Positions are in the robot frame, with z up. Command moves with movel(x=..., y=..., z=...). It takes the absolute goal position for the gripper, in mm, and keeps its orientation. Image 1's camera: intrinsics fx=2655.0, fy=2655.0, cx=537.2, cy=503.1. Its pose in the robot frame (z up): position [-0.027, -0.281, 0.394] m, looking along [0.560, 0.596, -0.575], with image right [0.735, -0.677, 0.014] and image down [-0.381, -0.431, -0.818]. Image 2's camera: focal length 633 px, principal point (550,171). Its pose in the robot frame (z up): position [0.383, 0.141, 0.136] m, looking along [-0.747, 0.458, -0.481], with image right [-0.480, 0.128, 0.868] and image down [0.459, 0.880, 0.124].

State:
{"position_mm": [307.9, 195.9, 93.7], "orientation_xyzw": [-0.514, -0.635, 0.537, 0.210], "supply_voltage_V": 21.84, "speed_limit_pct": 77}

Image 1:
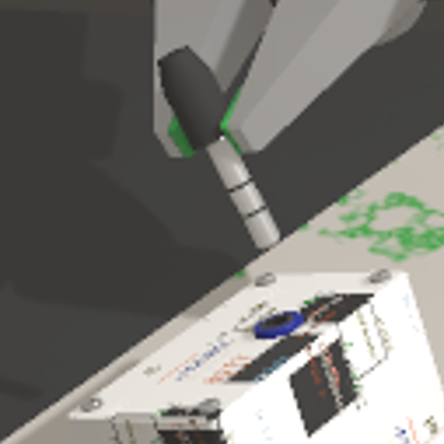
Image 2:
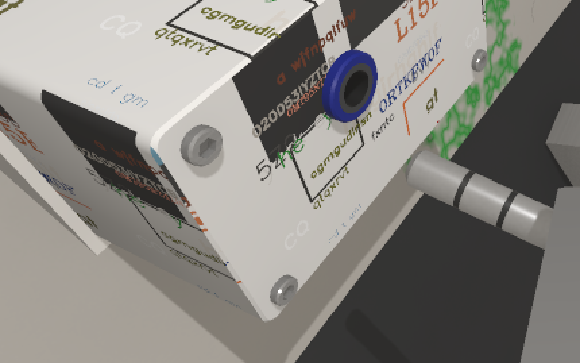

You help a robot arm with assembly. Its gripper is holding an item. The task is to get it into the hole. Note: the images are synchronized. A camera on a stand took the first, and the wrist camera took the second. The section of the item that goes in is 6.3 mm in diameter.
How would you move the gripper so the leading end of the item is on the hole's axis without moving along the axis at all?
movel(x=299.9, y=191.5, z=94.4)
